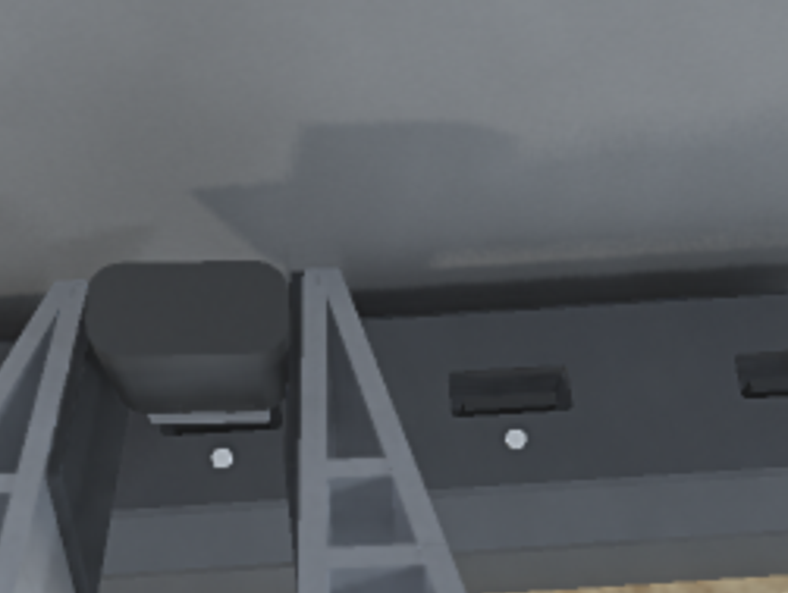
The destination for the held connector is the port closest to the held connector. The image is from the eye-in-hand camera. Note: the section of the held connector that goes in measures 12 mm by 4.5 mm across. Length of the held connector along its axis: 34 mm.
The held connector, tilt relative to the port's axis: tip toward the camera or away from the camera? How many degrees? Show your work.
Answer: If it were straight, the held connector would be seen about 20° from end-on
It's seen about 13° from end-on
Its back end leans 20 - 13 = 7° toward the camera, so its tip points away from the camera
Answer: 7 degrees away

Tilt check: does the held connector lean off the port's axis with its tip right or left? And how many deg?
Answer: 0 degrees
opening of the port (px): (220, 409)
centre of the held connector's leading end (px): (210, 401)
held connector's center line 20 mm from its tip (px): (198, 352)
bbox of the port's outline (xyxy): [159, 382, 282, 436]
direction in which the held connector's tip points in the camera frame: [-0.03, 0.24, 0.97]
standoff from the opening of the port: 2.5 mm
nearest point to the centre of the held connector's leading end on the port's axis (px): (218, 401)
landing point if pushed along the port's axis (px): (212, 410)
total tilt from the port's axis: 8 degrees
